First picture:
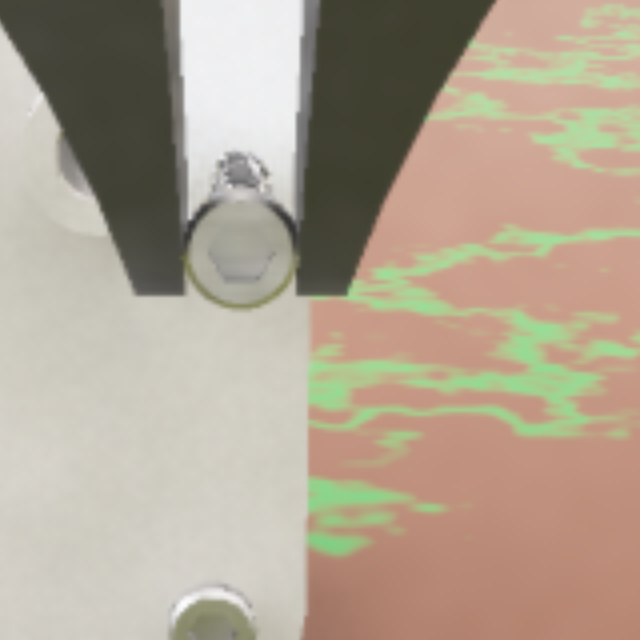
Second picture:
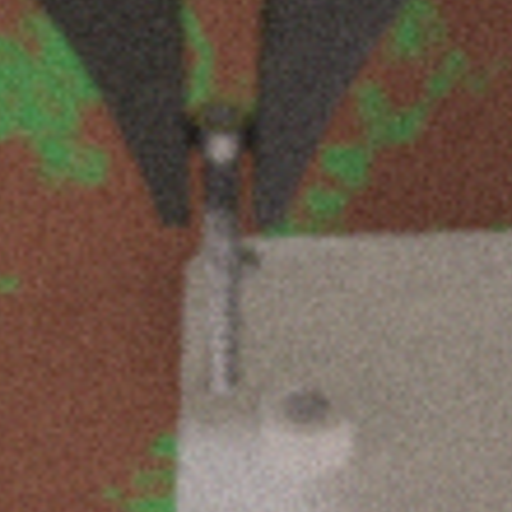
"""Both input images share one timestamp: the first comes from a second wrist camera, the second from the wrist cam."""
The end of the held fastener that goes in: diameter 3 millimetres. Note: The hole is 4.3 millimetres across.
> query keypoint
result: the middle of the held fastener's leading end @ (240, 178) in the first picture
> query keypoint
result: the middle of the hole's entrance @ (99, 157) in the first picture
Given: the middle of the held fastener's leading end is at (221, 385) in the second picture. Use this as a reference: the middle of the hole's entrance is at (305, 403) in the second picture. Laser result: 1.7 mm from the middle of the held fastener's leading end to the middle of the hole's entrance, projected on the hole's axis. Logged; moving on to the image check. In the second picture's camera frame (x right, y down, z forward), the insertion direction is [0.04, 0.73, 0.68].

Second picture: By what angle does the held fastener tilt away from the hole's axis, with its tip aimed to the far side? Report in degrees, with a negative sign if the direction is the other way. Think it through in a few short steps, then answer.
If it were straight, the held fastener would be seen about 50° from end-on
It's seen about 46° from end-on
Its back end leans 50 - 46 = 4° to the near side, so its tip points to the far side
So: 4
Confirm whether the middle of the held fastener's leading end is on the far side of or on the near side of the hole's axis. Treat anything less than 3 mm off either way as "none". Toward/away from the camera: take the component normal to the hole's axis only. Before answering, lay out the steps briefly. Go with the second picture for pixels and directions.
Tip at (221, 385), hole at (305, 403)
Gap along the axis ≈ 1.7 mm
Pushed straight in, it lands at (222, 399)
Its miss has a component of 5.6 px to the far side
Scale that way ≈ 7.55 px/mm
Offset = 5.6 / 7.55 = 0.7 mm
So: none
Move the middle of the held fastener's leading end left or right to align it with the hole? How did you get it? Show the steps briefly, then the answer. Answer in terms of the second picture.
Tip at (221, 385), hole at (305, 403)
Gap along the axis ≈ 1.7 mm
Pushed straight in, it lands at (222, 399)
Its miss has a component of 83.3 px left
Scale that way ≈ 11.48 px/mm
Offset = 83.3 / 11.48 = 7.3 mm
So: right
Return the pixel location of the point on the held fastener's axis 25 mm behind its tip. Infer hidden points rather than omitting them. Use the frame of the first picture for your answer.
(240, 246)
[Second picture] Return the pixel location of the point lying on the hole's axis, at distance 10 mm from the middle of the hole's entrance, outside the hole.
(307, 311)
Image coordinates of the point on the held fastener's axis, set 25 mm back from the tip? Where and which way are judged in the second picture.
(221, 135)
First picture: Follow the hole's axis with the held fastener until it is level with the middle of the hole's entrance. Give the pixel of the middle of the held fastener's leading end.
(239, 172)
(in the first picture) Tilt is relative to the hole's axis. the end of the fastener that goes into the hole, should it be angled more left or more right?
left
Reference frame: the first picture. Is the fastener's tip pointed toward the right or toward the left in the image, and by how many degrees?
Toward the right, 2°
